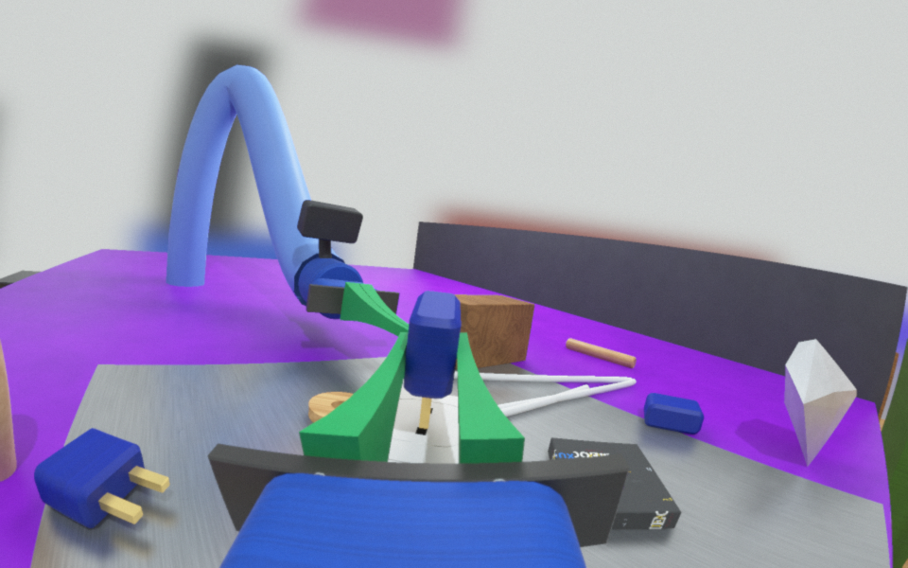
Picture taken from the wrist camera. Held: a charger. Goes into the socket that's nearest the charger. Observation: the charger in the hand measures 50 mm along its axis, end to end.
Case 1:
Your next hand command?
Swing the charger's top 5 degrees farther from the camera, pivoting on its tip. Turn it 4 degrees clockwise, as seen from its top. Shift the charger 1 mm closer to the camera. Then guide it straight in.
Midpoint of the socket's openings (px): (424, 420)
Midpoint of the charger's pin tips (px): (425, 412)
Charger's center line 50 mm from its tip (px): (437, 303)
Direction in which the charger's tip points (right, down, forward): [-0.12, 0.97, 0.20]
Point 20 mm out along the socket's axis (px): (429, 378)
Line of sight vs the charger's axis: 60 degrees
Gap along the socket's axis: 4 mm
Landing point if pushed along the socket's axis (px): (424, 419)
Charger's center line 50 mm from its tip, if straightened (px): (439, 301)
